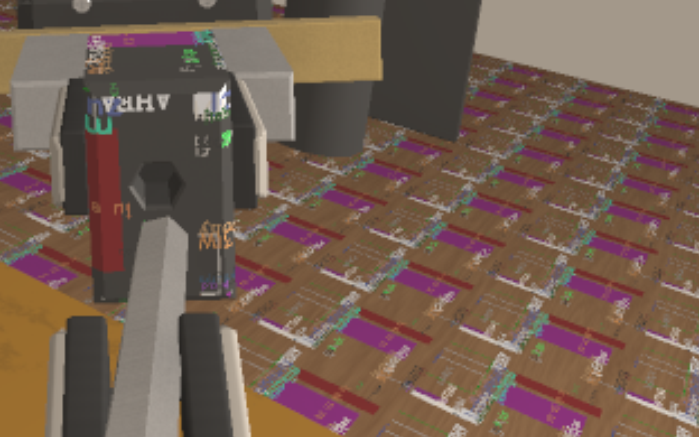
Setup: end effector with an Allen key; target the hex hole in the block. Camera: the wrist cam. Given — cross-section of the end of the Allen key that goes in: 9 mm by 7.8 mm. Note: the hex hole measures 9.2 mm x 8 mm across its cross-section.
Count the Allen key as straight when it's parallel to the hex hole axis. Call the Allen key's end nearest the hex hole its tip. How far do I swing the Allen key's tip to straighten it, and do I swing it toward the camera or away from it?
3°, toward the camera

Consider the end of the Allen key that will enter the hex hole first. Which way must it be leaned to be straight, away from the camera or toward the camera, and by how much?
Toward the camera, 3°

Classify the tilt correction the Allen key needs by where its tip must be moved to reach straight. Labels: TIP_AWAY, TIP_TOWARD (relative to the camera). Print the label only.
TIP_TOWARD

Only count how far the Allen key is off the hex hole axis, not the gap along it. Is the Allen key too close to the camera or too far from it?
Too far

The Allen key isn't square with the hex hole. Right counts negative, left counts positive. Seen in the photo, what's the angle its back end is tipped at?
5°

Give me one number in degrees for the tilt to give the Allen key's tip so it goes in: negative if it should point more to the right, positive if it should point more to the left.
+5°

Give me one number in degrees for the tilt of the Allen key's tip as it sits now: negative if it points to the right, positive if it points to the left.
-5°

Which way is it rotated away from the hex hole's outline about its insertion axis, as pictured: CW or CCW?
CCW

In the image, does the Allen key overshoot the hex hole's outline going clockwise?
No.

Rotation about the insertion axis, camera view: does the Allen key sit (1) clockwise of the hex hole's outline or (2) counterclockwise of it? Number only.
2
